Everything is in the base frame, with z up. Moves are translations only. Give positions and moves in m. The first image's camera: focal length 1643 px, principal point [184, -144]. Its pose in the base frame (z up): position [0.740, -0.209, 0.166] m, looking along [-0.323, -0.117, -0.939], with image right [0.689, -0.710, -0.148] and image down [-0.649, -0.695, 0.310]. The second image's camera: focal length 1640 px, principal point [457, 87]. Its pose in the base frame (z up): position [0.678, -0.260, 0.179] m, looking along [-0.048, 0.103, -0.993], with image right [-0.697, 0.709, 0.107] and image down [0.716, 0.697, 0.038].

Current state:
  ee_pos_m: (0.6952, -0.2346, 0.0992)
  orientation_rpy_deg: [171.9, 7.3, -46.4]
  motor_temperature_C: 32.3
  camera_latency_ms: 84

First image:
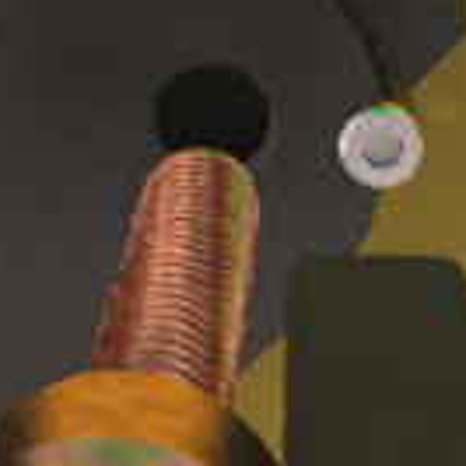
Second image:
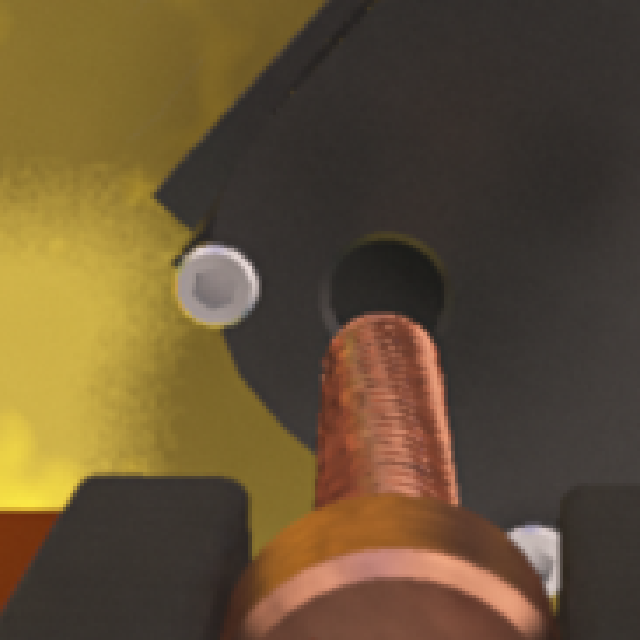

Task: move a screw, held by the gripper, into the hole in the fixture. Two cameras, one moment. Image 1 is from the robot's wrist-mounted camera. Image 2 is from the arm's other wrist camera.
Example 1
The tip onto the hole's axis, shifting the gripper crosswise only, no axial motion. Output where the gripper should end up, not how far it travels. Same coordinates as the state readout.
(0.6957, -0.2350, 0.0991)

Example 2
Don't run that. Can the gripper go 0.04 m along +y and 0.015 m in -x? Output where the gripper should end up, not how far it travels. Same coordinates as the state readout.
(0.6802, -0.1946, 0.0992)
